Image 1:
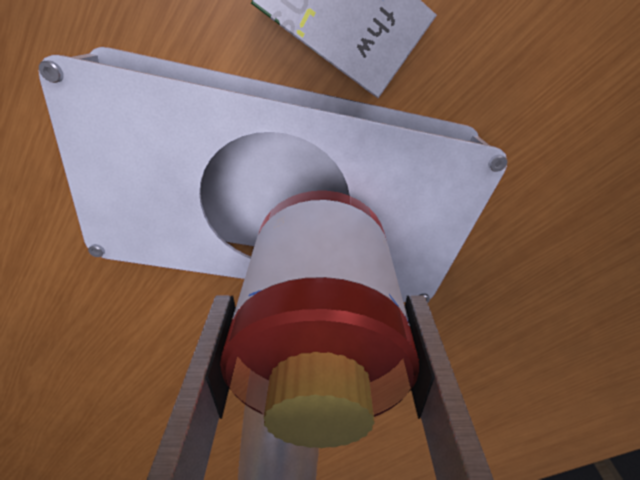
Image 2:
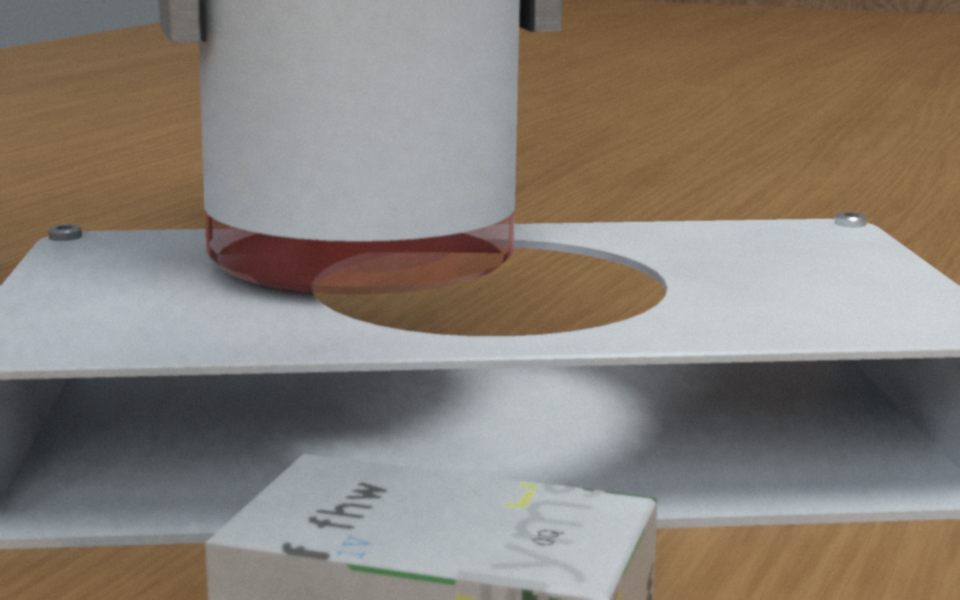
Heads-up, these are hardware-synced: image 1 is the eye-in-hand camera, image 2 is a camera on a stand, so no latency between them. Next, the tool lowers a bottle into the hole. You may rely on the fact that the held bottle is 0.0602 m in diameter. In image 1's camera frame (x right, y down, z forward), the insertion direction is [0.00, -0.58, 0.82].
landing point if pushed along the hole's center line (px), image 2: (361, 263)
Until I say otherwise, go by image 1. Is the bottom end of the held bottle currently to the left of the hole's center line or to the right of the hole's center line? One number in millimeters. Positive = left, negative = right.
-22.7
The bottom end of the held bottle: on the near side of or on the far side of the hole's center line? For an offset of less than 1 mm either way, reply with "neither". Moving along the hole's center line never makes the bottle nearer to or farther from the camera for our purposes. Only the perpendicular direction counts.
far side
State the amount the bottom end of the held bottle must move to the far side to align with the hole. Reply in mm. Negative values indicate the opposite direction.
-17.4
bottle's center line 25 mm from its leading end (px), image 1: (321, 281)
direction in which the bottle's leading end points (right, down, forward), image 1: [0.01, -0.58, 0.82]
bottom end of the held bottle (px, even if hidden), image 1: (321, 245)
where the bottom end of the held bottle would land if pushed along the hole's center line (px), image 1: (321, 243)
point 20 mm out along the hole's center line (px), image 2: (490, 178)
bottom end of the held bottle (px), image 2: (361, 255)
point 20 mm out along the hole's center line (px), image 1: (270, 232)
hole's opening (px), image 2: (489, 282)
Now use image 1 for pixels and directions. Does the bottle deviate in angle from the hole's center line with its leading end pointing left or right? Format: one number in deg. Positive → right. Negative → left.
+1
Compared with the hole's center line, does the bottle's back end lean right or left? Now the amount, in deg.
1 degree left
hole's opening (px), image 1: (275, 207)
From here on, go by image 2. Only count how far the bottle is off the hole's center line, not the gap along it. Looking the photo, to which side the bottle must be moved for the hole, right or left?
Right
